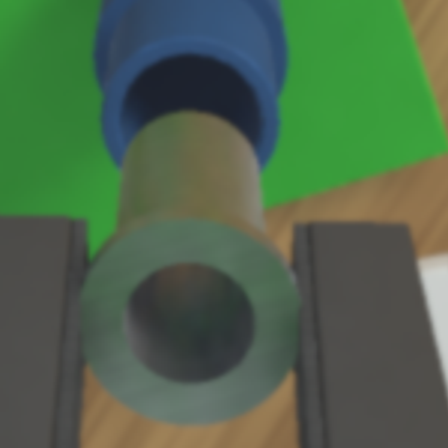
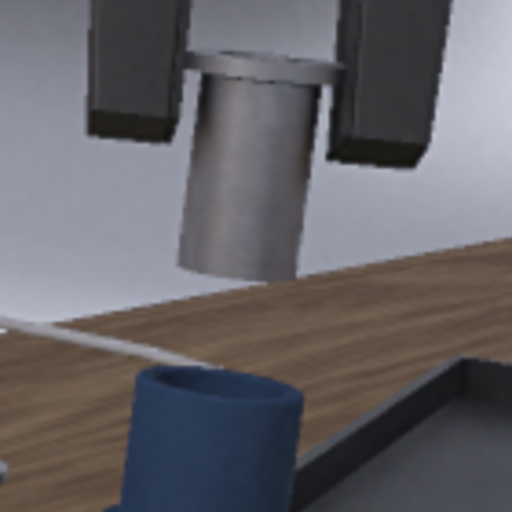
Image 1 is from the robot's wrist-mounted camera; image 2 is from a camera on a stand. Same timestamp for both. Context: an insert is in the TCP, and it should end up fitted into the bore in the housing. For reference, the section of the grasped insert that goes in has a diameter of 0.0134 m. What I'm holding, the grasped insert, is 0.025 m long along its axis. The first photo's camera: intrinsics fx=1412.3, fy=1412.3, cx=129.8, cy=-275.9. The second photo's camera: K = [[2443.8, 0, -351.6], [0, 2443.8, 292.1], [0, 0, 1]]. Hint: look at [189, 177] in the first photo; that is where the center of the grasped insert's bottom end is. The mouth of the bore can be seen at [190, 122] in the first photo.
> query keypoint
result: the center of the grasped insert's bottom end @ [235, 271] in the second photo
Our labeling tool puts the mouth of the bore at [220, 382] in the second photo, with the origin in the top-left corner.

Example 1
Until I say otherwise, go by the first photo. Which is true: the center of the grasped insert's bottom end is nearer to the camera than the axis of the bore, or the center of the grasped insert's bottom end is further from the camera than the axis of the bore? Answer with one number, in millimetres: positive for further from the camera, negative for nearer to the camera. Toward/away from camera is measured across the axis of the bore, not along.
-0.5
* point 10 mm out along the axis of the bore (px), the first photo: [189, 166]
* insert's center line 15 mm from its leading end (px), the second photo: [253, 141]
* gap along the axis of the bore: 13.2 mm
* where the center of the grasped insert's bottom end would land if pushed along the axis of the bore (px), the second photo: [220, 383]
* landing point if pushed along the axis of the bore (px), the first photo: [190, 117]
